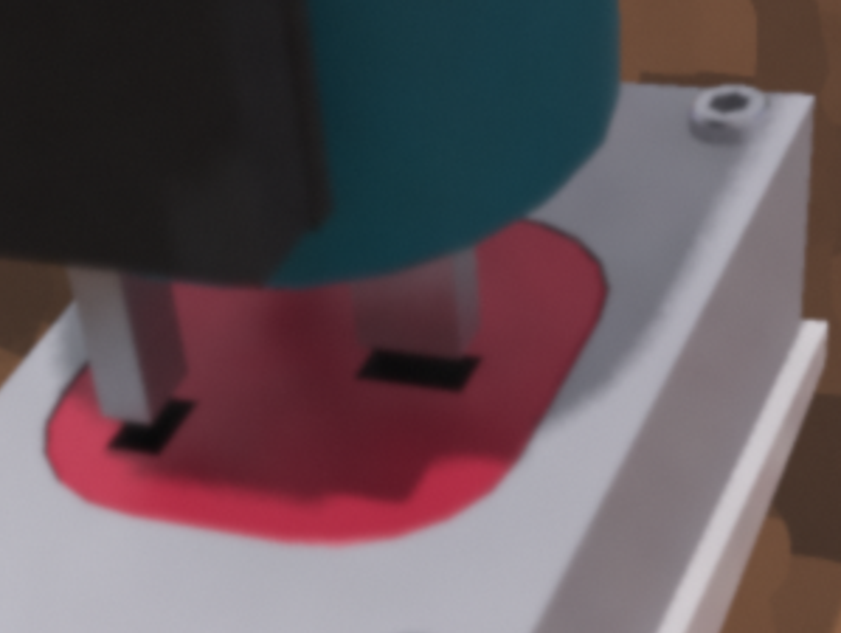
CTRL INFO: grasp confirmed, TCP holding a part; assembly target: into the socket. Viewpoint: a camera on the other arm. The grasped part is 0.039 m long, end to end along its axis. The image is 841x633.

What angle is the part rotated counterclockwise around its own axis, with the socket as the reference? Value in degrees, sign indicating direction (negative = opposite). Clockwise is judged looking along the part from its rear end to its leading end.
0
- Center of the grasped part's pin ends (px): (325, 329)
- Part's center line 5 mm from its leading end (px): (317, 270)
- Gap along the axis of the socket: 3 mm
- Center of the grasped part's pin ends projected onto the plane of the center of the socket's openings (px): (330, 367)
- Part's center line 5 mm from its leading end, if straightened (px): (317, 270)
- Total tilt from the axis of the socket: 0 deg
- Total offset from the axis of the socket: 2 mm
